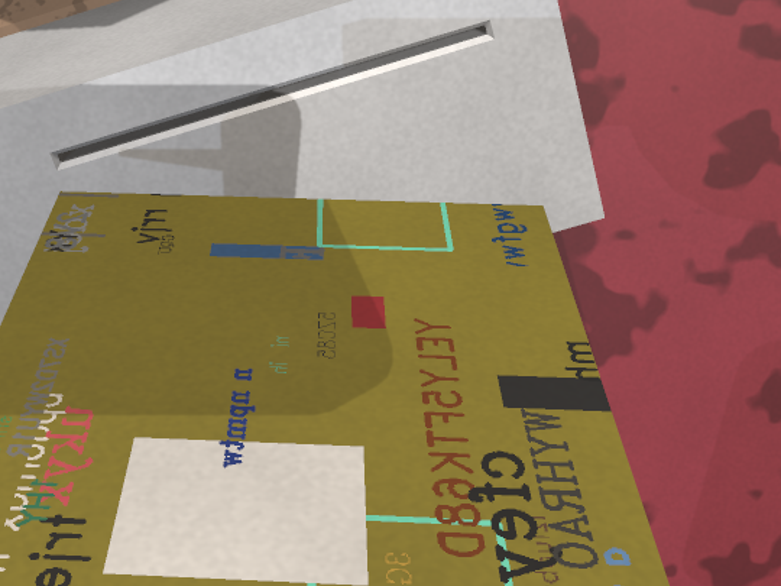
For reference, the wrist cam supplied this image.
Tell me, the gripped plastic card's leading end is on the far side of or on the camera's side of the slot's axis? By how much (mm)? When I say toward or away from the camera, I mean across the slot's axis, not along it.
Far side, 7.9 mm
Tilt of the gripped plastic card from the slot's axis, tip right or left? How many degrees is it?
Right, 5°
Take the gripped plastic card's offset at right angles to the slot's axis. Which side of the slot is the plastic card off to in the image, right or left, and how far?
Right, 2.0 mm
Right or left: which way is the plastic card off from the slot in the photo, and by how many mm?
Right, 2.0 mm
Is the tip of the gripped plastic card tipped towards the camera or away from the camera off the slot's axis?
Towards
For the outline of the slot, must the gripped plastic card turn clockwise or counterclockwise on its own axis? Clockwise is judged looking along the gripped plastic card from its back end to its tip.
Counterclockwise
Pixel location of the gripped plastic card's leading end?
(299, 201)
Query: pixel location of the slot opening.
(269, 96)
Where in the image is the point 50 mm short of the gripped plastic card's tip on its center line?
(280, 529)
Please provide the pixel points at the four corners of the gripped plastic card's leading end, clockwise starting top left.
(72, 190), (530, 204), (529, 211), (73, 197)
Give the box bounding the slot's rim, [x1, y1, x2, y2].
[64, 29, 479, 162]
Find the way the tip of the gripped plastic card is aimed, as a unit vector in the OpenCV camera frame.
[0.06, -0.45, 0.89]
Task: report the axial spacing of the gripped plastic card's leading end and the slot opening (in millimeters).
14.1 mm
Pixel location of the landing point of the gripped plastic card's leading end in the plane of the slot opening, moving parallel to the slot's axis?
(292, 154)
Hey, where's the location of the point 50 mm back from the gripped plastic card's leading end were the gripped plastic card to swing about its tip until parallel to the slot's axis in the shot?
(338, 481)
